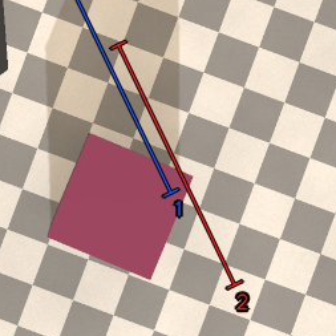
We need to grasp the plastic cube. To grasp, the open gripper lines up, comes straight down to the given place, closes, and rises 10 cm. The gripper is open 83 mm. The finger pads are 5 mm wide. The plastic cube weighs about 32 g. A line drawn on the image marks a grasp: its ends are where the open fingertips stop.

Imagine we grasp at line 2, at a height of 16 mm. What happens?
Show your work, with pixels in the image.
Open fingertips: [118, 45] and [234, 284]
Way in: clear.
The fingers overlap it by 16 mm from their tips.
They meet a corner or a slope.
That's too steep for friction to hold.
Answer: It slips out as the fingers close.
